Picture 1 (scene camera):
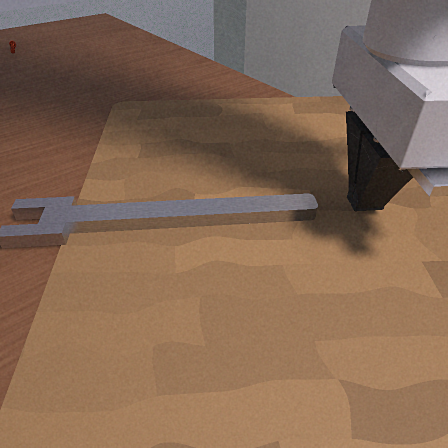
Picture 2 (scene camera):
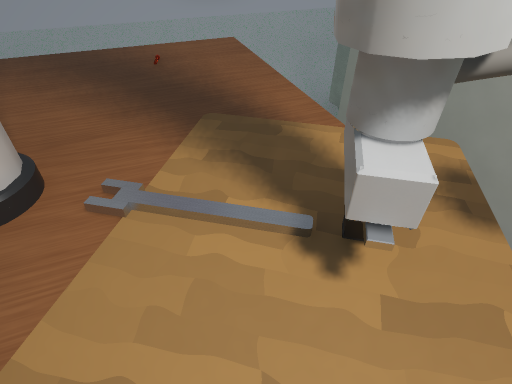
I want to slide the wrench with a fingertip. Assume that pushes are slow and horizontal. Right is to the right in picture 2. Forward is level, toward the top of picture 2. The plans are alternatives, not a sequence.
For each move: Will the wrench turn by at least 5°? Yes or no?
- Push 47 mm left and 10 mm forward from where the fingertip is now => No
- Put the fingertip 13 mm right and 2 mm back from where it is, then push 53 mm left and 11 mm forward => No
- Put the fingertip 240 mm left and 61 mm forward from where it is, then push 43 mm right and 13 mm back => No
